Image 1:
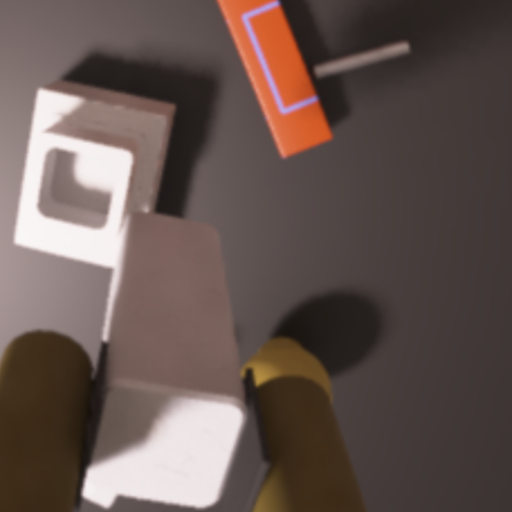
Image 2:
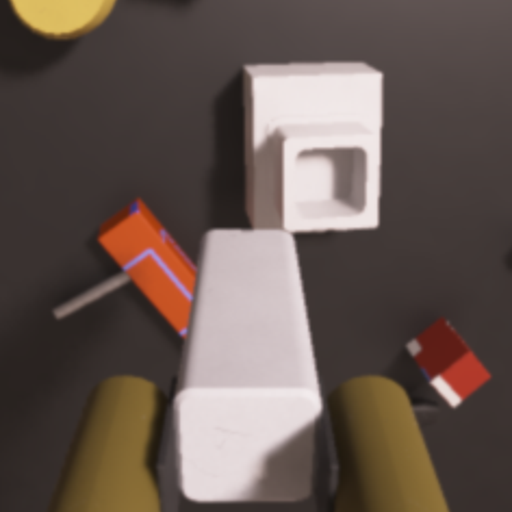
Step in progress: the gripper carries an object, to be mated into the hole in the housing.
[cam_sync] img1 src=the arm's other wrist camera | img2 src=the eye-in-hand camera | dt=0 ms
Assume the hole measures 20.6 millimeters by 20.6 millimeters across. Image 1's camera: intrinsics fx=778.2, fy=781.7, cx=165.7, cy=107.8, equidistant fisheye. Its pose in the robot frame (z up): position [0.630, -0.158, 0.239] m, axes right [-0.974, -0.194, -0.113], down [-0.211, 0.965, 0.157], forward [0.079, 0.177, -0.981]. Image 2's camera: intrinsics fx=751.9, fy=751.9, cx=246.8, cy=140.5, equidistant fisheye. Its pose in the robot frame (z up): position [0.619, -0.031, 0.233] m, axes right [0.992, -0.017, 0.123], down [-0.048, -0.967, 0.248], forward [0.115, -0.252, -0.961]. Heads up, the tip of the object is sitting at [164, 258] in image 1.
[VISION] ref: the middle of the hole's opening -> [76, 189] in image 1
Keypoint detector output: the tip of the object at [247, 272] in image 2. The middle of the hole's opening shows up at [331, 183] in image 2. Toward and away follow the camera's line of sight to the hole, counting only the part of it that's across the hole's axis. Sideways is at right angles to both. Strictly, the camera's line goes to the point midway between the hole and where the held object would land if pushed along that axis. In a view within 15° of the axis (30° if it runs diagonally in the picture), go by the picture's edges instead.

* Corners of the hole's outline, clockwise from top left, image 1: [45, 144], [119, 161], [106, 233], [34, 215]
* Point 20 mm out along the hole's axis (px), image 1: [58, 209]
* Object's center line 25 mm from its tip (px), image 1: [164, 314]
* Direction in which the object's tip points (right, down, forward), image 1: [0.00, -0.22, 0.98]
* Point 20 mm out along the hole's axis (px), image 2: [349, 206]
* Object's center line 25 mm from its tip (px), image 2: [247, 323]
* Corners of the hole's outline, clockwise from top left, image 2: [294, 148], [368, 145], [366, 215], [294, 220]
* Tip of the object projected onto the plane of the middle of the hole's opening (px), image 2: [226, 202]
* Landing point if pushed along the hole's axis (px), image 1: [184, 199]
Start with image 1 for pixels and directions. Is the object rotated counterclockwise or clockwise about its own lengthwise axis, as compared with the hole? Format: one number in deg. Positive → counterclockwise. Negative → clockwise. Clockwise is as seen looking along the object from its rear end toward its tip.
-1
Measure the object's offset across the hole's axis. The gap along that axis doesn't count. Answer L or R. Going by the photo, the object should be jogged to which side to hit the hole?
L
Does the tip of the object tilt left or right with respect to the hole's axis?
Left
